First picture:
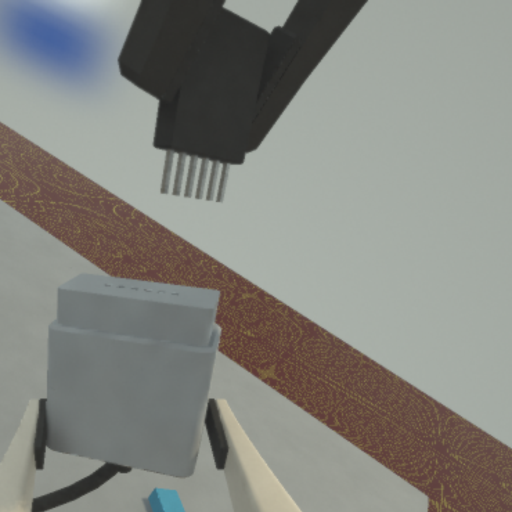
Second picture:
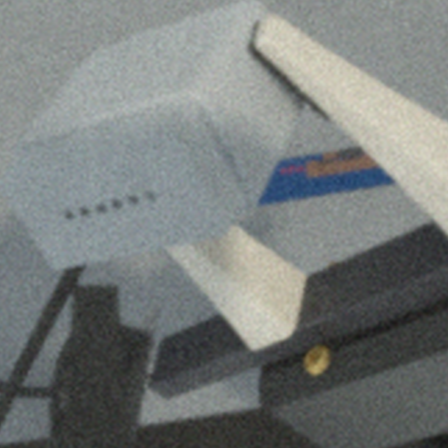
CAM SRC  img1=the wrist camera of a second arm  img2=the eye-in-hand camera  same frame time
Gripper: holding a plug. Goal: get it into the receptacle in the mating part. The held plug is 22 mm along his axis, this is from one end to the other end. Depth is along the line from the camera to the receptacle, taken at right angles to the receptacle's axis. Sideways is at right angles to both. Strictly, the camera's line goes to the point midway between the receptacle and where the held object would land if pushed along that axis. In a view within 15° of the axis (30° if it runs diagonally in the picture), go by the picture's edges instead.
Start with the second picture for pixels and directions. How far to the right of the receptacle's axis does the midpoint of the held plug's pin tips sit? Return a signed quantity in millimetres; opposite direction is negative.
12.8
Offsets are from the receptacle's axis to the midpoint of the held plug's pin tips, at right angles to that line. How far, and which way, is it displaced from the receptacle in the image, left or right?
12.8 mm right
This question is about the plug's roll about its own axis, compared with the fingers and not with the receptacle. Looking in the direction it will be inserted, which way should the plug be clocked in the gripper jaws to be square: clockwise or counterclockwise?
Counterclockwise
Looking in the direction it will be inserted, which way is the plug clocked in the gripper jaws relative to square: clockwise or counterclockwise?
Clockwise
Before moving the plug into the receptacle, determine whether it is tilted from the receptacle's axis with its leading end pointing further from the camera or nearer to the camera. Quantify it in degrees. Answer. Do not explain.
Further, 4°
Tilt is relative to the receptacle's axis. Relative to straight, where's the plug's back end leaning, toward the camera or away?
It's leaning toward the camera.
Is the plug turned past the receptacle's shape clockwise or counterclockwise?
counterclockwise
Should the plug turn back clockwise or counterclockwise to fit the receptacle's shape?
clockwise
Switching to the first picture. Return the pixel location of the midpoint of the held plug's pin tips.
(193, 198)
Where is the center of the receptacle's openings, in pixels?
(141, 289)
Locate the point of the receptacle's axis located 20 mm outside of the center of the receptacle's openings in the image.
(153, 169)
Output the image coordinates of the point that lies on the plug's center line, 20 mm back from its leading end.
(221, 36)
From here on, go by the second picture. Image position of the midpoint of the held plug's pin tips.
(150, 349)
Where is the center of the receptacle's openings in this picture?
(108, 206)
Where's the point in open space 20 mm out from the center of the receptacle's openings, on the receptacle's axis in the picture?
(36, 313)
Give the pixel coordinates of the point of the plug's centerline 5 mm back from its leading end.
(132, 378)
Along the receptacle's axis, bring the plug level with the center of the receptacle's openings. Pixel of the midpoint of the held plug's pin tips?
(200, 257)
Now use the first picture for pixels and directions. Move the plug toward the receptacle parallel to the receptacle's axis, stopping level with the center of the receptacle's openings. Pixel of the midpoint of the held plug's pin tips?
(177, 308)
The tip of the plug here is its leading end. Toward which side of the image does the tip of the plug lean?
Left
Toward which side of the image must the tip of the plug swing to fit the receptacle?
Right
